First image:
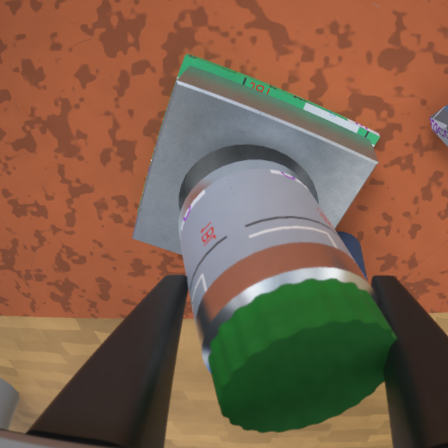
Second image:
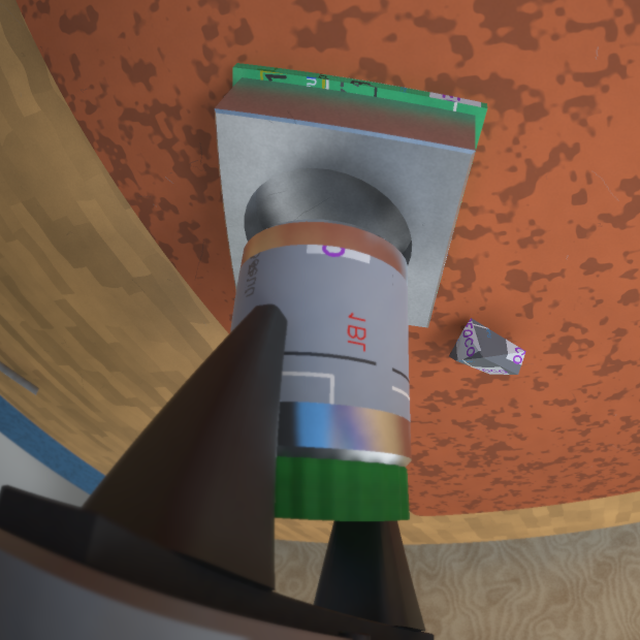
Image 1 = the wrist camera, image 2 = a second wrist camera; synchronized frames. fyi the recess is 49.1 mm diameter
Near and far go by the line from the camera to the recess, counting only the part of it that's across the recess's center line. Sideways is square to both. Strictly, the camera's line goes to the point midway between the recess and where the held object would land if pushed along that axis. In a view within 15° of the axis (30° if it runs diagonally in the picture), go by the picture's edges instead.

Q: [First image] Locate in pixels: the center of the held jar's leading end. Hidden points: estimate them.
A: (245, 218)
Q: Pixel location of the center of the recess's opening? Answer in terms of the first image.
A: (247, 208)
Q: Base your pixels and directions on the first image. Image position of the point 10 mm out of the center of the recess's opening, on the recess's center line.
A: (245, 225)
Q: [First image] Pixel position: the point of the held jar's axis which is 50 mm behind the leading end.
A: (291, 333)
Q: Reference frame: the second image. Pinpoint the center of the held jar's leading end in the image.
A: (325, 261)
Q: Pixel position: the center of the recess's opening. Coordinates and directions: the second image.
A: (325, 241)
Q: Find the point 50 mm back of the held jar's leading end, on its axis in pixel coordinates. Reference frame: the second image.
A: (315, 452)
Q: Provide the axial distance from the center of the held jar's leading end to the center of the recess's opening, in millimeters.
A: 8.2 mm
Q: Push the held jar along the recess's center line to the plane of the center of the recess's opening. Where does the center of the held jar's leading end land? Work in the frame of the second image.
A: (331, 240)
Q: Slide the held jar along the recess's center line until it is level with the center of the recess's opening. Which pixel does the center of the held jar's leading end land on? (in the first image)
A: (247, 204)
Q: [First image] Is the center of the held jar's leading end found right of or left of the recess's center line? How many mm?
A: left, 0.3 mm
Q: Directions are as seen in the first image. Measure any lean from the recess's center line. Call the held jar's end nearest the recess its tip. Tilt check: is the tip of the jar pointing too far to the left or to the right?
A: left
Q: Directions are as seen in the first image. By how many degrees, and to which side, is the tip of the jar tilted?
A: 17° to the left
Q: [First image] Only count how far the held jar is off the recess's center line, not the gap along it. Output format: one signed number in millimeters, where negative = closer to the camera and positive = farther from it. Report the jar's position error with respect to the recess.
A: -1.7
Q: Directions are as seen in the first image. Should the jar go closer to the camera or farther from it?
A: Farther
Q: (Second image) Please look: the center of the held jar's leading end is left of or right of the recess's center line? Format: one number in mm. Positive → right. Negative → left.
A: 1.4
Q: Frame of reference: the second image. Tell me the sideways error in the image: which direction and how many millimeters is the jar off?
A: Right, 1.4 mm
